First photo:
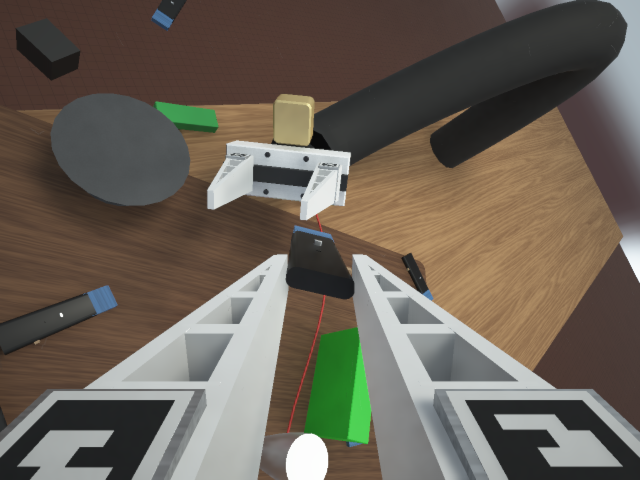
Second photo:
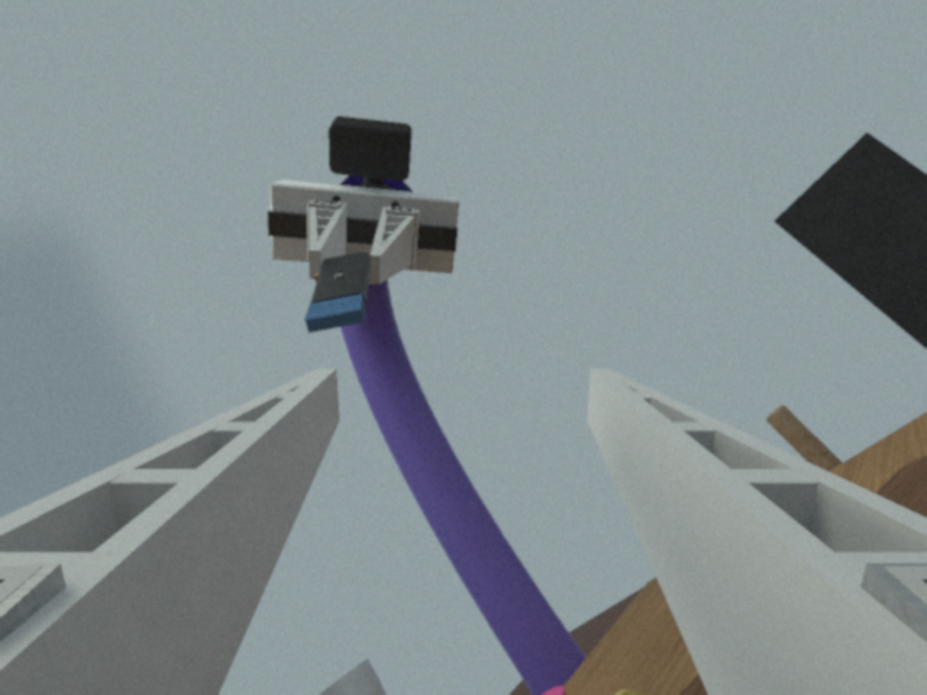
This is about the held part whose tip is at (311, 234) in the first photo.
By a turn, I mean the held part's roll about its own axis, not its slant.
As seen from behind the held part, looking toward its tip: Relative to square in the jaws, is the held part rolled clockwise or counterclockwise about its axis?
Clockwise
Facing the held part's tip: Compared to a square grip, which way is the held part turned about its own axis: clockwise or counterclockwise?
Counterclockwise
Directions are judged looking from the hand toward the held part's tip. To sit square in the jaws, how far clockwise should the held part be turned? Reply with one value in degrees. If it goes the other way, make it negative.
-15
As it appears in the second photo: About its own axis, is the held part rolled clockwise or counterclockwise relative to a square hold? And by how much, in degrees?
15° counterclockwise
